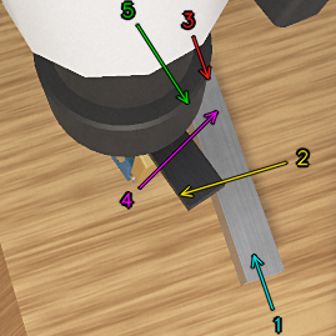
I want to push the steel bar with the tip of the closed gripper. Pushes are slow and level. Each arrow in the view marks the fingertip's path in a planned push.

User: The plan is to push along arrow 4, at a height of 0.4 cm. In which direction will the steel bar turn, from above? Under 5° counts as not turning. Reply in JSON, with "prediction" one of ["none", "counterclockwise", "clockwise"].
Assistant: {"prediction": "clockwise"}
